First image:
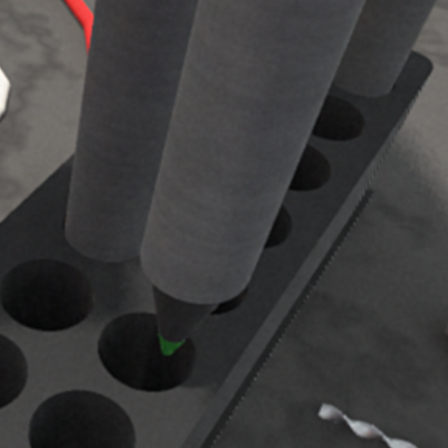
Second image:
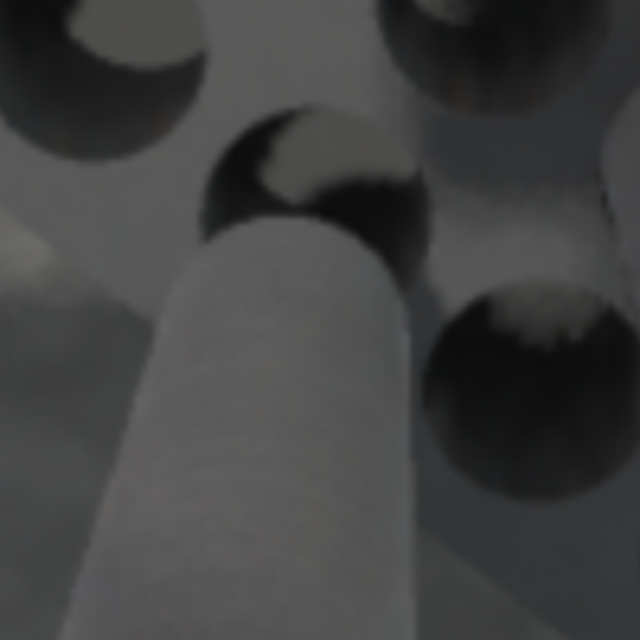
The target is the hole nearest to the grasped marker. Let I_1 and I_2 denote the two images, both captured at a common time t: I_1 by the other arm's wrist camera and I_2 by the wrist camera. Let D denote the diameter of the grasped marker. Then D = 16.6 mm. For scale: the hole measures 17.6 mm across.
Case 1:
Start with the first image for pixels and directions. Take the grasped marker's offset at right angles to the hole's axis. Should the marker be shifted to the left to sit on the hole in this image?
Yes
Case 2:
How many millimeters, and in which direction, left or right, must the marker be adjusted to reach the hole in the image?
3 mm, left
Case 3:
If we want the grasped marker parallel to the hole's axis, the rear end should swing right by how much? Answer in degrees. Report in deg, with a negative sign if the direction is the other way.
1
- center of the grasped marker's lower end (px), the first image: [166, 351]
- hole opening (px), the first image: [147, 350]
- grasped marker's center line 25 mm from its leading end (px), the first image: [200, 246]
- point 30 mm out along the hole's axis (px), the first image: [186, 224]
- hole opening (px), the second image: [316, 220]
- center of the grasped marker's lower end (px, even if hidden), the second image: [295, 264]
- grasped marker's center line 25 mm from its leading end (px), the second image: [283, 349]
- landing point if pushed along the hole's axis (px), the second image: [296, 258]
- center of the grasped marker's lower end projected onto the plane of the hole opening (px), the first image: [164, 357]
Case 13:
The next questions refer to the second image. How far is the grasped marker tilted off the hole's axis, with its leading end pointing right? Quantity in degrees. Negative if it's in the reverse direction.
-1
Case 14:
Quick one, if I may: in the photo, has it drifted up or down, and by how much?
Down, 3 mm
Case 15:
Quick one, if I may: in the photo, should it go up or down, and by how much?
Up, 3 mm
